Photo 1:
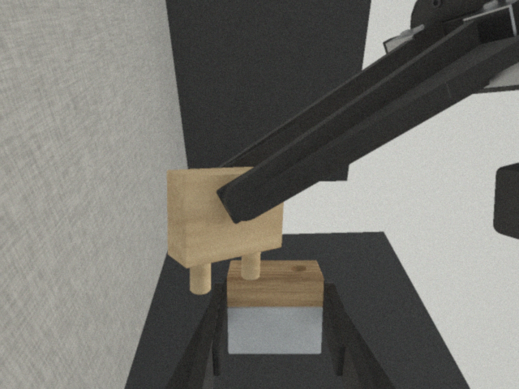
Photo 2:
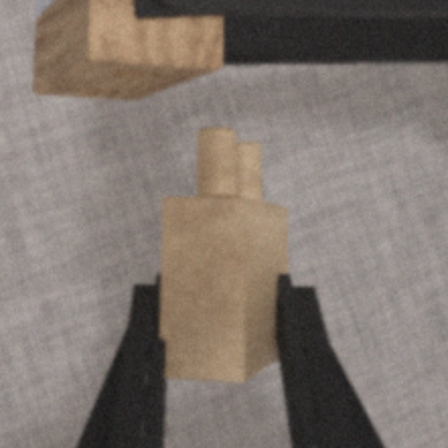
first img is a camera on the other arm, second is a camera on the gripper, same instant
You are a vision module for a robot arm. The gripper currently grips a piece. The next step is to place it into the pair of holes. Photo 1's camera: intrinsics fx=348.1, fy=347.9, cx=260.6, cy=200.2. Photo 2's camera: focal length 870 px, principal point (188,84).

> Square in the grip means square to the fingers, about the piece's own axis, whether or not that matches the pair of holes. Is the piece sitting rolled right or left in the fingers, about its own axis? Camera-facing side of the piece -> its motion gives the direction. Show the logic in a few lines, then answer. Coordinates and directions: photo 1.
Across its leading end, its midline runs from (191,293) to (257,275)
Square in the fingers, that would run from (187,288) to (262,279)
So it's rolled about 17° right
Answer: right

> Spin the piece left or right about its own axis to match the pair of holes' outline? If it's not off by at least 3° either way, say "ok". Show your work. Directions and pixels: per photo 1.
Across its leading end, its midline runs from (191,293) to (257,275)
Matched to the pair of holes, that would run from (188,282) to (265,285)
So it's rolled about 37° right
Answer: left

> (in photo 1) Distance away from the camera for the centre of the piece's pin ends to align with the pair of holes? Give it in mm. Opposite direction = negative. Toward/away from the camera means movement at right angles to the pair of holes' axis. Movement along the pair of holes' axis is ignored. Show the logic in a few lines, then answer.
Photo 1: leading end at (226,283), pair of holes at (274,268)
Photo 2: leading end at (231,136), pair of holes at (116,83)
Let g be the gap along the axis, d the offset away from photo 1's camera, and s the offset to the right in photo 1
s ≈ -18.7 mm
In photo 1 it looks -5.6 mm out along the axis: 0.92 g + 0.39 d + 0.03 s = -5.6
In photo 2 it looks 21.2 mm across the axis (right is positive): -0.97 d + 0.25 s = 21.2
Solving: g = 5.8 mm, d = -26.7 mm
Answer: 26.7

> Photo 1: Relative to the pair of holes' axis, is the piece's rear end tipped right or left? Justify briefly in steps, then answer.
Leading end at (226,283)
30 mm back along its center line: (228,200)
If it were straight, that would be at (224,200)
The difference has a component of 3.7 px right
At about 2.97 px/mm, that's 3.7 / 2.97 = 1.2 mm
Its rear end leans asin(1.2 / 30) = 2° that way, so its leading end points left
Answer: right

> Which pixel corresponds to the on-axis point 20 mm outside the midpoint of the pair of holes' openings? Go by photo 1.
(274,224)

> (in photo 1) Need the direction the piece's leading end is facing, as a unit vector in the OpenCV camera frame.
[-0.04, 0.98, 0.20]

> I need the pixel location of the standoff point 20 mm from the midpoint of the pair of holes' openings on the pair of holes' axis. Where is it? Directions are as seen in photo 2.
(113,214)

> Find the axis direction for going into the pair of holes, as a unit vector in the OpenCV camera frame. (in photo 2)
[0.02, -0.99, 0.14]

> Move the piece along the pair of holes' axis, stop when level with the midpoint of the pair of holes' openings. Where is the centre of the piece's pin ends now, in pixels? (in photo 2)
(231,105)

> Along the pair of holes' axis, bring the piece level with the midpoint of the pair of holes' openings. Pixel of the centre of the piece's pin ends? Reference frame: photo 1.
(227,298)

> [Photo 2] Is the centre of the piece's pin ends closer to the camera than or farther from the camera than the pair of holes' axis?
farther
